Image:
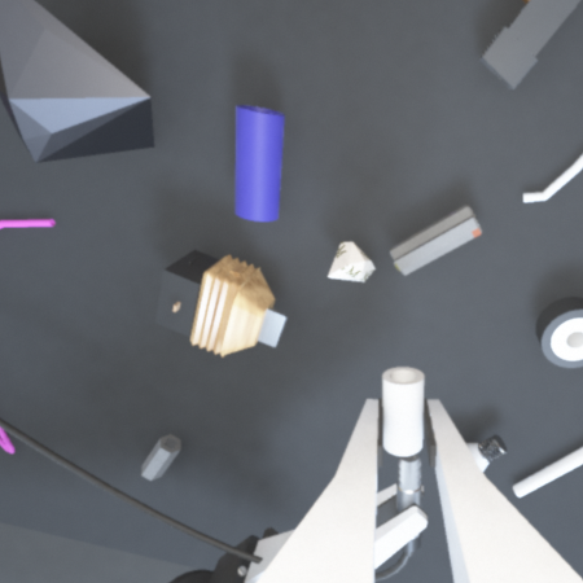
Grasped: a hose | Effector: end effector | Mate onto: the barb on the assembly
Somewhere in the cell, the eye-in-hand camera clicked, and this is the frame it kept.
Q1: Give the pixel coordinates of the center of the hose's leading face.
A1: (402, 444)
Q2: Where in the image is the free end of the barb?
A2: (409, 456)
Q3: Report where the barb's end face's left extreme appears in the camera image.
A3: (400, 456)
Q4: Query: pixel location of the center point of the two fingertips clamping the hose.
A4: (402, 406)
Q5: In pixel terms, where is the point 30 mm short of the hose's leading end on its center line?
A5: (403, 378)
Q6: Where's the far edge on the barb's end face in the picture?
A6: (409, 451)
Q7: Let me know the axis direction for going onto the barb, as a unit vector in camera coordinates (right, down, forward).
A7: [0.02, 0.93, 0.37]
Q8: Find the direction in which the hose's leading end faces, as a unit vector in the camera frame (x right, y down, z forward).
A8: [0.02, 0.93, 0.37]
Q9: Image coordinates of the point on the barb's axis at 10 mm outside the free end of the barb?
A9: (409, 436)
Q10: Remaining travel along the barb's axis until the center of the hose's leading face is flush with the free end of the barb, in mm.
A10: 8.2 mm
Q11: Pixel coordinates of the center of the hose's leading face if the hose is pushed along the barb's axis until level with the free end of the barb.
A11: (402, 461)
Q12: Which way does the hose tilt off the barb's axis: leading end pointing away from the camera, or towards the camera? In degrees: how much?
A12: 0°
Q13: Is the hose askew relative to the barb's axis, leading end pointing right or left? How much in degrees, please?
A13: 0°
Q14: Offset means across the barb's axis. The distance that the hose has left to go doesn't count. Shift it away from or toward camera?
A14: Away
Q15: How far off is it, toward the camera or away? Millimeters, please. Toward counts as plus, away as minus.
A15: +3.2 mm
